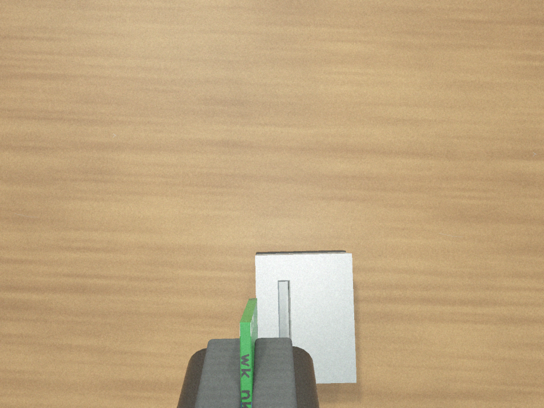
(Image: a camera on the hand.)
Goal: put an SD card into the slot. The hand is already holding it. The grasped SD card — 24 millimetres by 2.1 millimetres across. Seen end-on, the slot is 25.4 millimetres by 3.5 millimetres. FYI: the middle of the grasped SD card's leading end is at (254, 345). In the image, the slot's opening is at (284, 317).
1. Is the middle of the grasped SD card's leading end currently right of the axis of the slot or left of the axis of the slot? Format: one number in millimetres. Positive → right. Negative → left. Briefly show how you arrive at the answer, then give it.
Leading end at (254, 345), slot at (284, 317)
Gap along the axis ≈ 44.9 mm
Pushed straight in, it lands at (259, 314)
Its miss has a component of 24.8 px left
Scale that way ≈ 2.79 px/mm
Offset = 24.8 / 2.79 = 8.9 mm
=> -8.9

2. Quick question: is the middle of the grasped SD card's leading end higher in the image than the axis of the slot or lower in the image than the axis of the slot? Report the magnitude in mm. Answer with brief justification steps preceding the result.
Leading end at (254, 345), slot at (284, 317)
Gap along the axis ≈ 44.9 mm
Pushed straight in, it lands at (259, 314)
Its miss has a component of 2.8 px up in the image
Scale that way ≈ 2.84 px/mm
Offset = 2.8 / 2.84 = 1.0 mm
=> 1.0 mm higher

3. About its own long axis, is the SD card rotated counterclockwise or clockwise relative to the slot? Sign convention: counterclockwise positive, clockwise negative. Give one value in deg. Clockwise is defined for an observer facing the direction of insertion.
0

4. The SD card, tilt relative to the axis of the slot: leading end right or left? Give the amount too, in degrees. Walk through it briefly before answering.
Leading end at (254, 345)
30 mm back along its center line: (246, 385)
If it were straight, that would be at (246, 385)
The difference has a component of 0.5 px right
At about 5.34 px/mm, that's 0.5 / 5.34 = 0.1 mm
Its rear end leans asin(0.1 / 30) = 0° that way
=> 0°

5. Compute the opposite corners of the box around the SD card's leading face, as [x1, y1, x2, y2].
[249, 297, 259, 393]

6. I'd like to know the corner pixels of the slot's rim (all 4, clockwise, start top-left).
(278, 281), (288, 281), (290, 353), (280, 353)

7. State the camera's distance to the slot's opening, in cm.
16.1 cm
